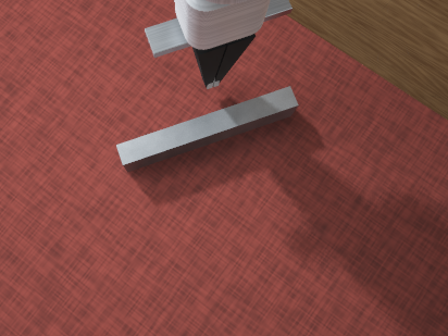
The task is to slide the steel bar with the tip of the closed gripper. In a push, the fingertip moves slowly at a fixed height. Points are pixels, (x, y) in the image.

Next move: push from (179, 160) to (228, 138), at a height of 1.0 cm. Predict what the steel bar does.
It slides along with almost no turn.
